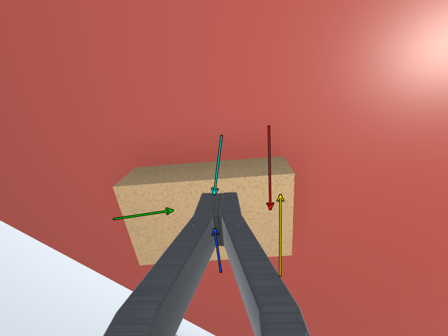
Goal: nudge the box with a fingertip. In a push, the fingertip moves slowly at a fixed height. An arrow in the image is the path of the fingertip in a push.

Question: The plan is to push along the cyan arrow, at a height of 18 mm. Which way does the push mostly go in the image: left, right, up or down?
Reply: down

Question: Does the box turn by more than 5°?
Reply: No.
